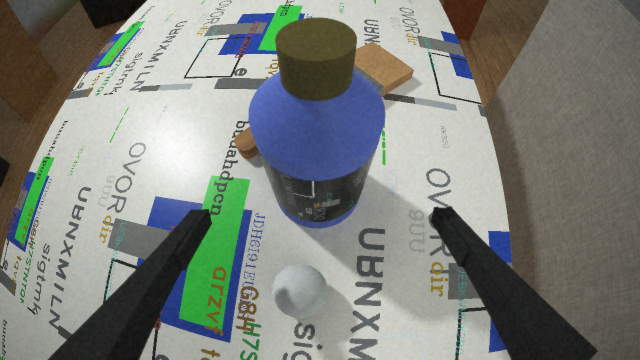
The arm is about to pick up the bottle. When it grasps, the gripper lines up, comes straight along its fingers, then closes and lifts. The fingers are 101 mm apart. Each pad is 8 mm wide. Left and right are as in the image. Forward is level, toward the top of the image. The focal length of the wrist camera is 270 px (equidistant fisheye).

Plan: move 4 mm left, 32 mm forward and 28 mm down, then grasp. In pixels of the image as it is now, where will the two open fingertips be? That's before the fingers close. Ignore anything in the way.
[229, 180] and [399, 179]

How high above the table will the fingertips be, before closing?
37 mm

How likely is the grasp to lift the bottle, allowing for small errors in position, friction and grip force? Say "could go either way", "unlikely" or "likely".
likely
